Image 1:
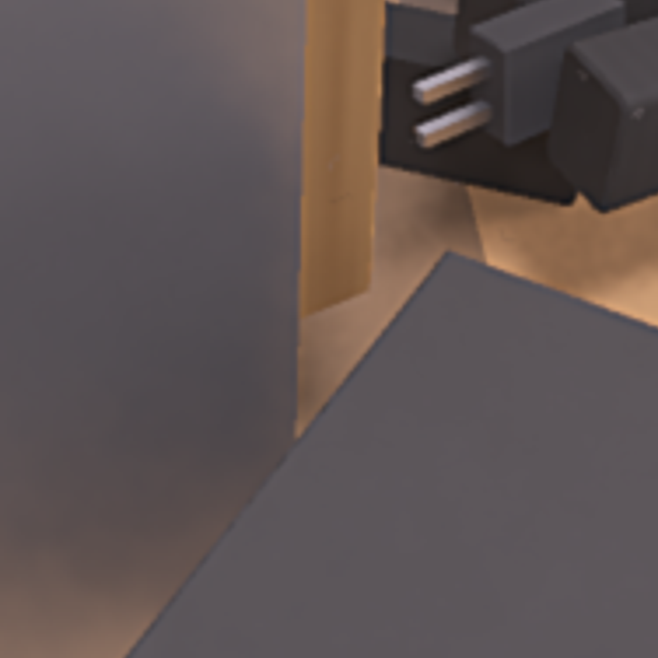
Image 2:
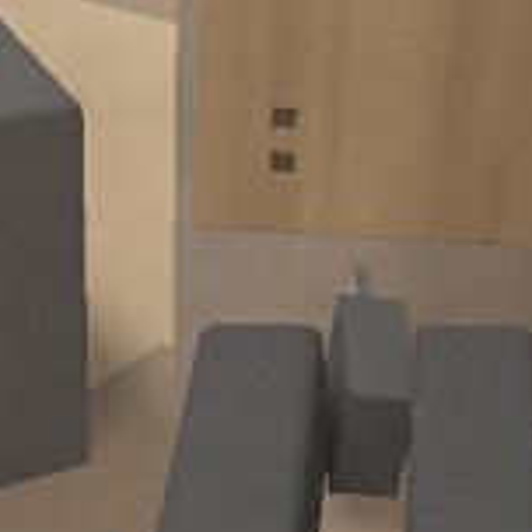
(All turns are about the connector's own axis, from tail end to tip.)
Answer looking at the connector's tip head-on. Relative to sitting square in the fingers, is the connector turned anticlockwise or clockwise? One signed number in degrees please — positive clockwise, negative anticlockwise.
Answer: -11.5
